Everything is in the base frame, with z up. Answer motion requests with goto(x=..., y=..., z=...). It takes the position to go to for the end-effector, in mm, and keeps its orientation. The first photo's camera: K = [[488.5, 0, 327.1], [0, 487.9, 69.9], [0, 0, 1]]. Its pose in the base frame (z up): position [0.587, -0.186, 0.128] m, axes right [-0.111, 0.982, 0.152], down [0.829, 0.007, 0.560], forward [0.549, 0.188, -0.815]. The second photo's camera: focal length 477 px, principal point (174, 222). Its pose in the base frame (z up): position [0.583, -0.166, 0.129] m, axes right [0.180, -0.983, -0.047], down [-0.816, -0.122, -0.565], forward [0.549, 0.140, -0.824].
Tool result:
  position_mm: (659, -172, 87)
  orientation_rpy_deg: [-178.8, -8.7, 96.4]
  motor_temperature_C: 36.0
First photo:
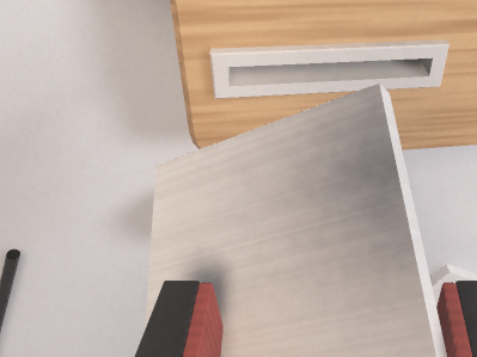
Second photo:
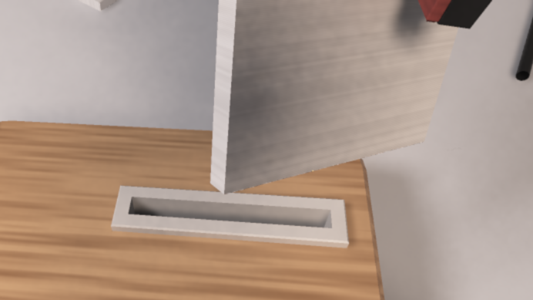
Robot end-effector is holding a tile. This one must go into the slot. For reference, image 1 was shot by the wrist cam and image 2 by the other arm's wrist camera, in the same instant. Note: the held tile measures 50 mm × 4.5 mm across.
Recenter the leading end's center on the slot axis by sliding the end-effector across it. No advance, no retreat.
goto(x=664, y=-154, z=87)
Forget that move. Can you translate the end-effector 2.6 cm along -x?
goto(x=633, y=-172, z=87)
